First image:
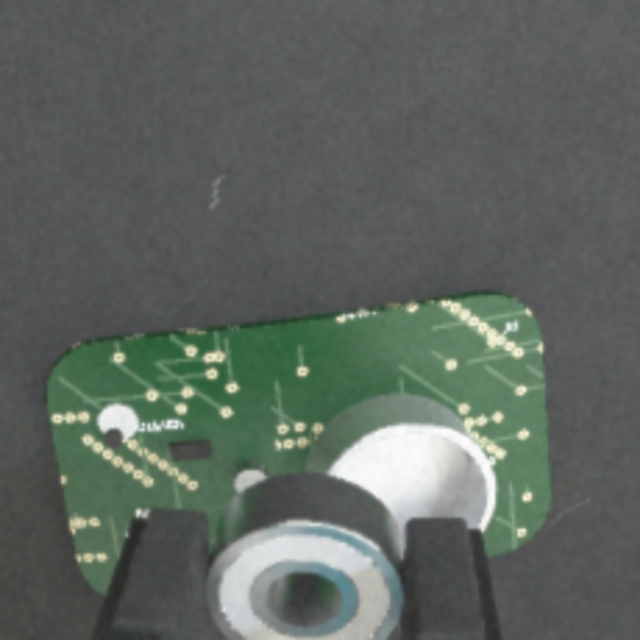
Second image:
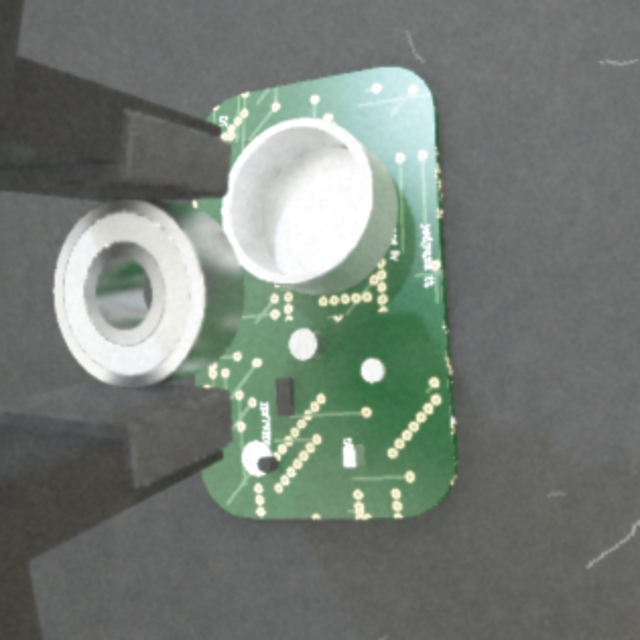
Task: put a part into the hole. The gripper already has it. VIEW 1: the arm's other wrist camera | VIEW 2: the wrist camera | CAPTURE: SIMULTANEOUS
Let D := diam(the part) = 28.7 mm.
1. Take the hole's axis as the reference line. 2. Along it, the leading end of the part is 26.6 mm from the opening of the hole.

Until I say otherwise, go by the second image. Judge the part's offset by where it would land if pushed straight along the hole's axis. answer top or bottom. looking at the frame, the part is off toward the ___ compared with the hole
bottom
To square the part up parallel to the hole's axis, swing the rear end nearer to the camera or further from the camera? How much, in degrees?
Further, 8°
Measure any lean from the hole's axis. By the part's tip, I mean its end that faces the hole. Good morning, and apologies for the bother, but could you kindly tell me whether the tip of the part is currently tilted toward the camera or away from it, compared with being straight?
Away
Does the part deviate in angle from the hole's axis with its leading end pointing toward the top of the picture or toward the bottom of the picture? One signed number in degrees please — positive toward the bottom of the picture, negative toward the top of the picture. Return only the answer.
-7
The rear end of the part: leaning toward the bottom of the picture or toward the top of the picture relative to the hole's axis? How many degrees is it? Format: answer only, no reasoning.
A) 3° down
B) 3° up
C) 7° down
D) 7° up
C
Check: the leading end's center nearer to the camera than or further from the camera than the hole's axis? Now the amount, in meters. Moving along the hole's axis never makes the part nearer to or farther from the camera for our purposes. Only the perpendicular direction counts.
Further, 0.0016 m
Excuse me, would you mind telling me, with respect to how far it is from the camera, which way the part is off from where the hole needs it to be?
Too far from the camera
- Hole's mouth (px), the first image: [407, 504]
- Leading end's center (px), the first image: [308, 546]
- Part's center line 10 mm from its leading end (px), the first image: [305, 583]
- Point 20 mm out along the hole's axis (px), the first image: [432, 557]
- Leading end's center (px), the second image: [169, 290]
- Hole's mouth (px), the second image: [292, 199]
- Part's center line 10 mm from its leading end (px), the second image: [137, 292]
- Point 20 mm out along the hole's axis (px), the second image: [241, 172]
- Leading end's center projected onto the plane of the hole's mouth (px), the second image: [248, 308]
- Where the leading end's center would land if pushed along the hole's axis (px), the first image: [289, 473]
